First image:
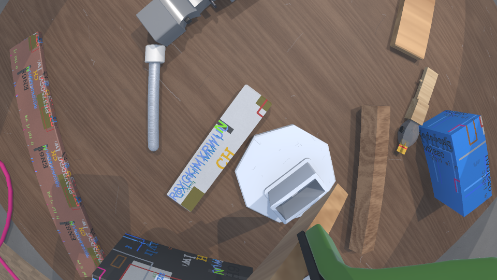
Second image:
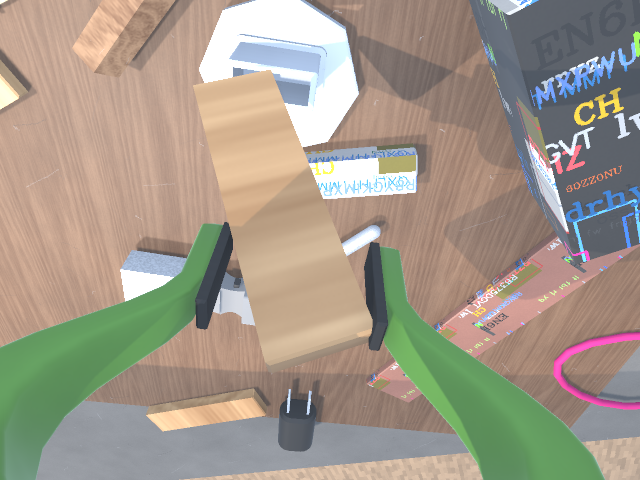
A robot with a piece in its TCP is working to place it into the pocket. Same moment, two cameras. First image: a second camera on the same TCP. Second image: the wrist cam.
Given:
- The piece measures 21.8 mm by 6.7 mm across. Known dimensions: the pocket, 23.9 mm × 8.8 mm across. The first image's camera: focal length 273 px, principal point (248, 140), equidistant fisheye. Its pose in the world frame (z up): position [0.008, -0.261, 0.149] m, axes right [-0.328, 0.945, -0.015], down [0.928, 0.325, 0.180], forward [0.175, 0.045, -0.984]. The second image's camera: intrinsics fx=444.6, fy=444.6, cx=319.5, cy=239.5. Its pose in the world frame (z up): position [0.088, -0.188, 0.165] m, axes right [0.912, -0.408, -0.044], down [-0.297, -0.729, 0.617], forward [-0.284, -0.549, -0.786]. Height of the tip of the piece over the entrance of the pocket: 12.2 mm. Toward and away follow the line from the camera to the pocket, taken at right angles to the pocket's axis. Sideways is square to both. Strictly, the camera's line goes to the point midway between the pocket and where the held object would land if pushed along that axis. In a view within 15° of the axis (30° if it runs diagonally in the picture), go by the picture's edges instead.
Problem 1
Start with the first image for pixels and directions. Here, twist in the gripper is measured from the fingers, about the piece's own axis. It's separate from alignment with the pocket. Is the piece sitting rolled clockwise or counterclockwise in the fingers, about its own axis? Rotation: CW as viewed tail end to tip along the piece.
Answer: Counterclockwise

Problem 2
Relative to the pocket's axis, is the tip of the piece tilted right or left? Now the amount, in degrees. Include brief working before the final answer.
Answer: Tip at (325, 203)
50 mm back along its center line: (280, 268)
If it were straight, that would be at (367, 271)
The difference has a component of 76.8 px left
At about 3.55 px/mm, that's 76.8 / 3.55 = 21.6 mm
Its tail end leans asin(21.6 / 50) = 26° that way, so its tip points right
Answer: Right, 26 deg

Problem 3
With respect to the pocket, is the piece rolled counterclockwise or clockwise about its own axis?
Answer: Counterclockwise
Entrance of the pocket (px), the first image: (300, 199)
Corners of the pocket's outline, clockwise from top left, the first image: (275, 208), (315, 178), (325, 191), (285, 220)
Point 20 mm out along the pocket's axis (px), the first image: (308, 218)
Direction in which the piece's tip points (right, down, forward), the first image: [0.50, -0.18, 0.85]
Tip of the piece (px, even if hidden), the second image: (233, 85)
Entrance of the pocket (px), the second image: (271, 87)
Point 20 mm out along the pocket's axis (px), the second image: (261, 112)
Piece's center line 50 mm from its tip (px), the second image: (280, 227)
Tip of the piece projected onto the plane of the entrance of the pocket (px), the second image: (241, 71)
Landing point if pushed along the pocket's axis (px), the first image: (319, 193)
